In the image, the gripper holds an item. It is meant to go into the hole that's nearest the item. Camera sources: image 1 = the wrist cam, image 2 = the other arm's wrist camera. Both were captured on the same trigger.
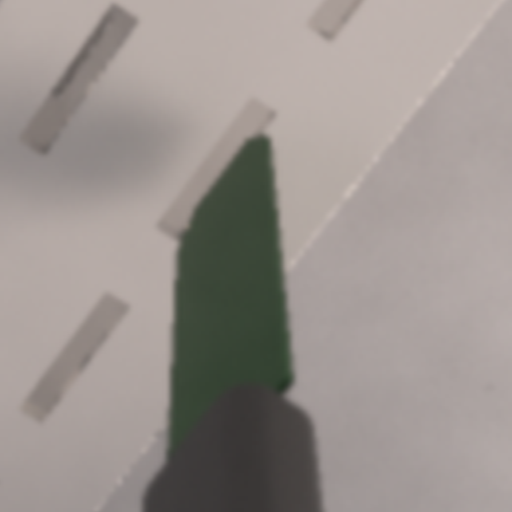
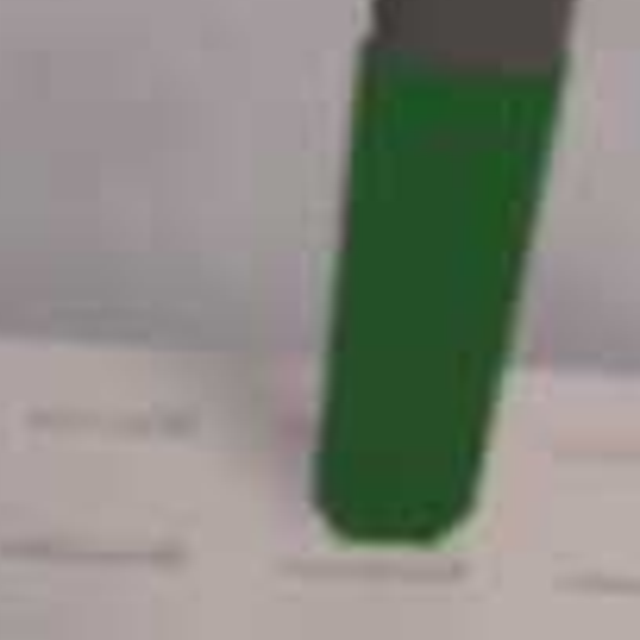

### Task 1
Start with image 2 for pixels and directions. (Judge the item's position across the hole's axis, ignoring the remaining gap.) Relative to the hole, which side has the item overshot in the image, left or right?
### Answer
Right

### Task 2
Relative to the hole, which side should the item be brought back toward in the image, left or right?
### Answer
Left

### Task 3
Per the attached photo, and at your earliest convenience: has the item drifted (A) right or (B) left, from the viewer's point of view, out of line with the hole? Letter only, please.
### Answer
A
